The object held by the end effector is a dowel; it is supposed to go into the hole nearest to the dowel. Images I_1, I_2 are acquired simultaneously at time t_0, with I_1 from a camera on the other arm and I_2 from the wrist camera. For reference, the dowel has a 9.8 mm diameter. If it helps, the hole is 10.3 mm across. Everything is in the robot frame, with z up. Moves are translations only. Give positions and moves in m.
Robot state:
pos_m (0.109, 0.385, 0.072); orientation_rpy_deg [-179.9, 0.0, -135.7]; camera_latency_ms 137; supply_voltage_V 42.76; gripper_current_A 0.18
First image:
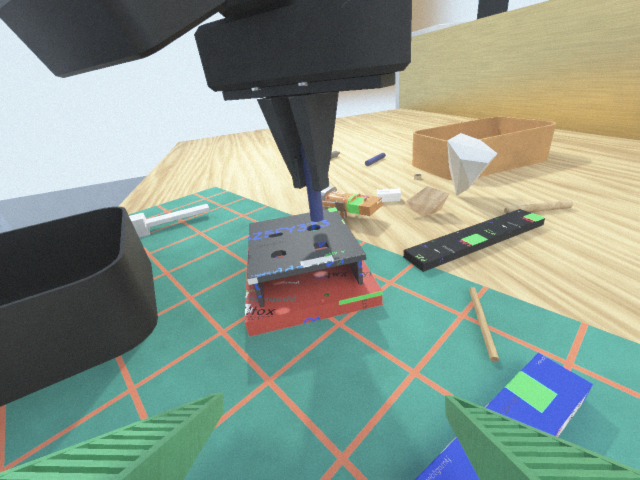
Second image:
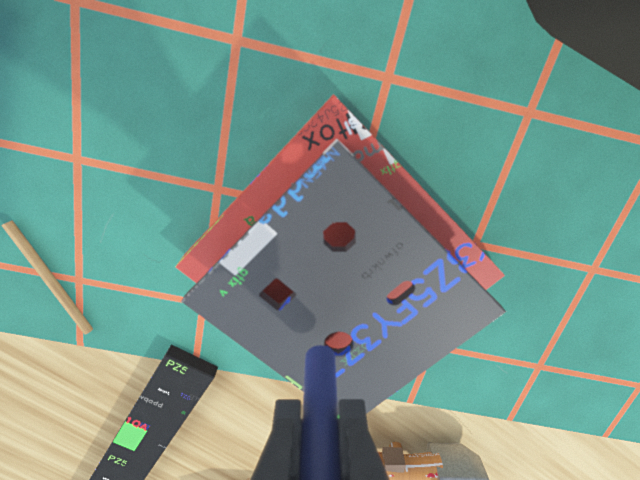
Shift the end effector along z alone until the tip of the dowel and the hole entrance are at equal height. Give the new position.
(0.109, 0.385, 0.063)
